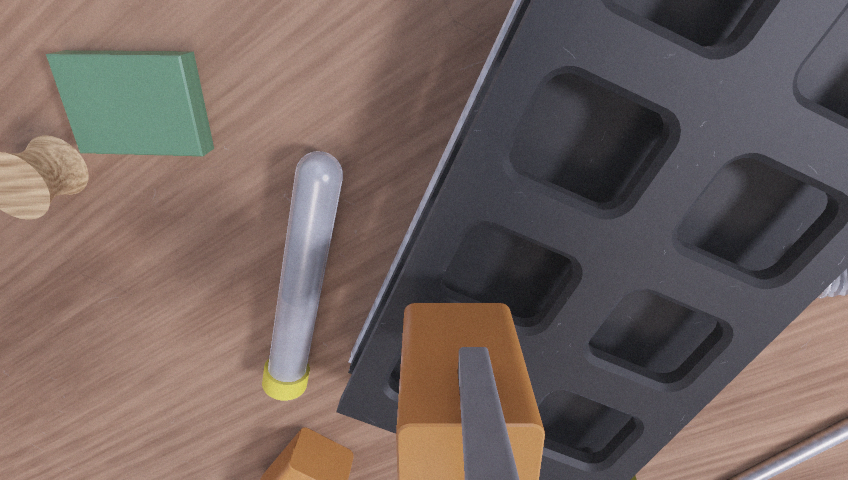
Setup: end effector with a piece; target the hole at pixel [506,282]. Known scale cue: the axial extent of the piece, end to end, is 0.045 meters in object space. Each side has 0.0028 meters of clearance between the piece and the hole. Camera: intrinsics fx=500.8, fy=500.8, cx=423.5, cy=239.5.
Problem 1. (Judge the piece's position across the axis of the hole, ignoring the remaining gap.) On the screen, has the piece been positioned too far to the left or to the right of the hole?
It has been positioned too far to the left.
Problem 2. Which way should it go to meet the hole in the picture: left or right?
Right
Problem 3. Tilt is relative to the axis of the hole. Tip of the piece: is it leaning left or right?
Left.
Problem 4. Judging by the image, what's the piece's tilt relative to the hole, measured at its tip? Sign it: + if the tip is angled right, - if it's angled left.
-5°
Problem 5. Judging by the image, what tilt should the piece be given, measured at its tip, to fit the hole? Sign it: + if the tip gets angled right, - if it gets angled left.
5°
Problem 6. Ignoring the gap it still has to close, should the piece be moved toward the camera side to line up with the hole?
Yes
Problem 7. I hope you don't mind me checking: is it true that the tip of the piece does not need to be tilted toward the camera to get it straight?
No
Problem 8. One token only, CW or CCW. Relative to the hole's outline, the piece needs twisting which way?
CW
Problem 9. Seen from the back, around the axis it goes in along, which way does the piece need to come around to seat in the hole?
Clockwise
